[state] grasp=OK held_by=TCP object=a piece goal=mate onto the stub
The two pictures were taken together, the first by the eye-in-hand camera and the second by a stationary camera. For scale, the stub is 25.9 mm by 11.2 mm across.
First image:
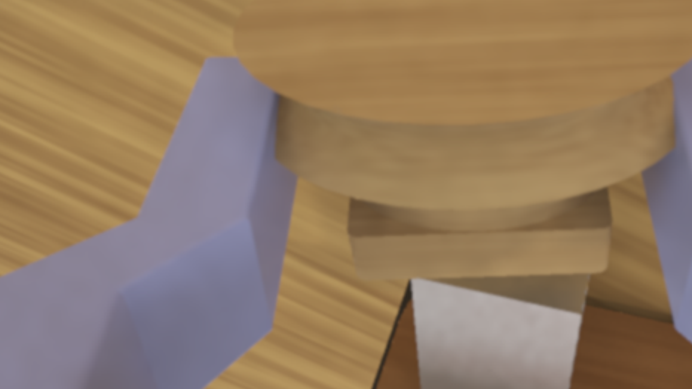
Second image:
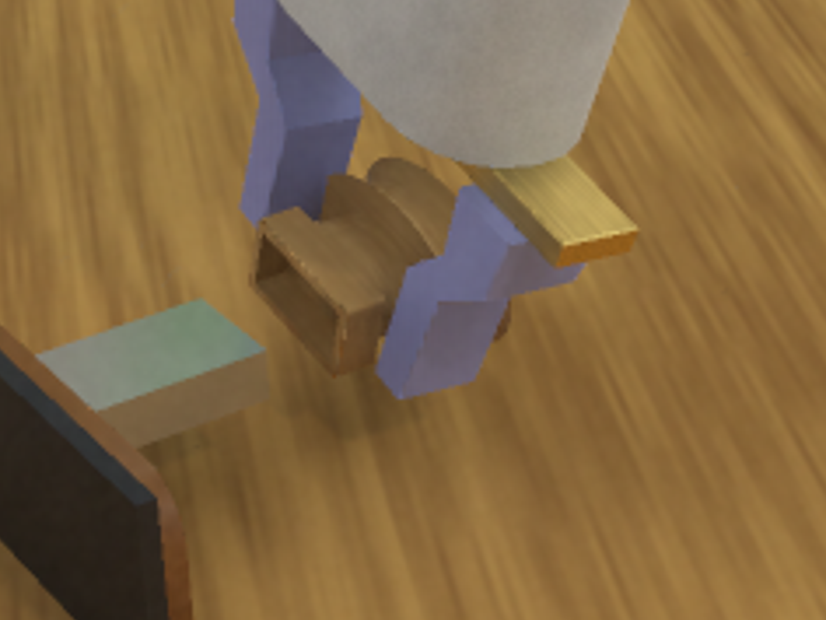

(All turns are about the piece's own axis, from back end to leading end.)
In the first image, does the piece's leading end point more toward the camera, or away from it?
Away
